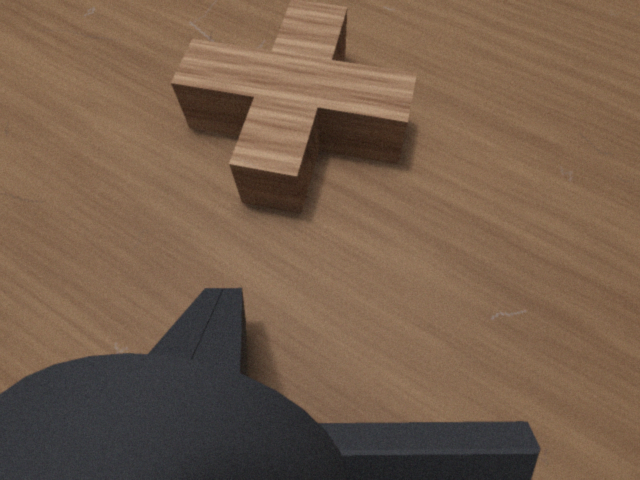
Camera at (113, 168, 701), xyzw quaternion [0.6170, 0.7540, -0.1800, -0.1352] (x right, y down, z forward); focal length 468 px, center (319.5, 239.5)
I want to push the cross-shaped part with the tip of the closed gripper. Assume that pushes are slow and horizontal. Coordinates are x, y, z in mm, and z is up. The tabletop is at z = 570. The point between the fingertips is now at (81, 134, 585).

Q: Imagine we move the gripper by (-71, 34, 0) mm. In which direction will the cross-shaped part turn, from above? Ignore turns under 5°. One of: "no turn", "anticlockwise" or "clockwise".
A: anticlockwise

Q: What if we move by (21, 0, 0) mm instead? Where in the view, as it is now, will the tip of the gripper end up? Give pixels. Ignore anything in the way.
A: (201, 384)

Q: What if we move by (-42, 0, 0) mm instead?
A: (266, 171)
